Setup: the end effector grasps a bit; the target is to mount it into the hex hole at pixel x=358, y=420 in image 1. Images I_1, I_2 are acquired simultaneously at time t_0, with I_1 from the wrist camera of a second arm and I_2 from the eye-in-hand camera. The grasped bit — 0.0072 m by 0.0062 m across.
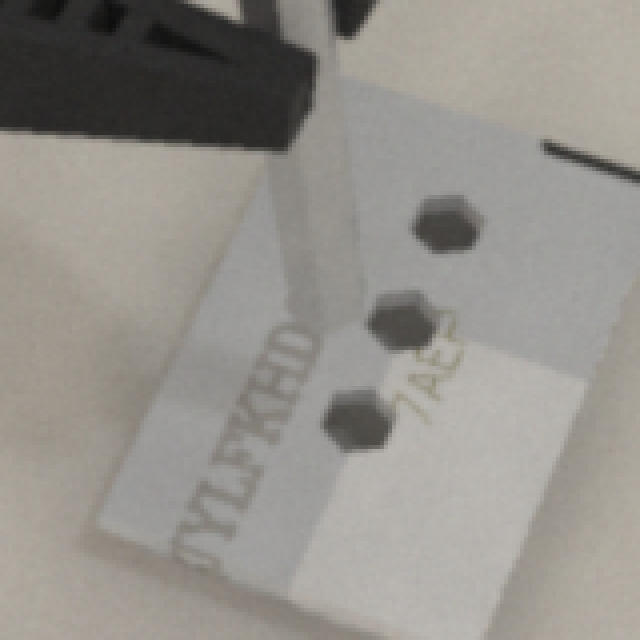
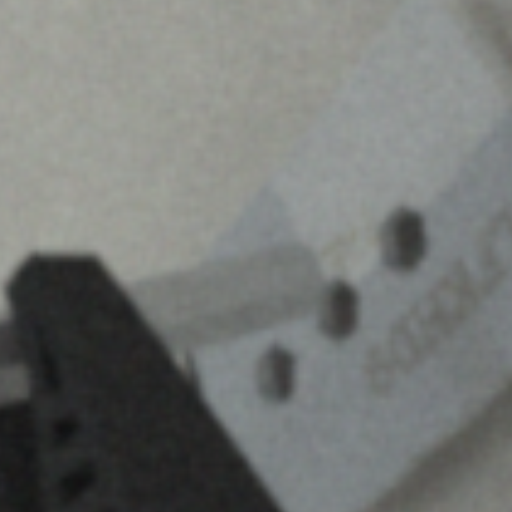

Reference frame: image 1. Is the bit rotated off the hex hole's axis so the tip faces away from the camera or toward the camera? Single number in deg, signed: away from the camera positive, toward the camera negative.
-4
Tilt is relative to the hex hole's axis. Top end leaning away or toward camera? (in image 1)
away
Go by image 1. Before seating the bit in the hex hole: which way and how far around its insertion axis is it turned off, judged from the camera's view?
counterclockwise 19°
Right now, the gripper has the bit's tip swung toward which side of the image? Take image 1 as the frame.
Right
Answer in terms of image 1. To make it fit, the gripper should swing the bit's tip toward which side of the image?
Left
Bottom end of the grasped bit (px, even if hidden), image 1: [329, 304]
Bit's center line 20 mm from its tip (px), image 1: [308, 157]
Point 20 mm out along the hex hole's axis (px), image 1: [377, 310]
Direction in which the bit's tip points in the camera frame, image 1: [0.22, 0.43, 0.87]
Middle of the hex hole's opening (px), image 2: [402, 240]
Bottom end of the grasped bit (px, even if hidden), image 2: [300, 278]
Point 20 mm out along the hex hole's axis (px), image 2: [271, 241]
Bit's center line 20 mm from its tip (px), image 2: [156, 317]
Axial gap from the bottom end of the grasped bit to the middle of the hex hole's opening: 18.5 mm
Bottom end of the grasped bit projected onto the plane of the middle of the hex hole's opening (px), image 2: [421, 274]
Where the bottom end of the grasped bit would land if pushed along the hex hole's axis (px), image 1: [315, 406]
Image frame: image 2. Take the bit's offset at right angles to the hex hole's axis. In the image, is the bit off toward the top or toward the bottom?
Bottom
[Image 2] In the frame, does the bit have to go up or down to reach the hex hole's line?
It has to go up in the frame.
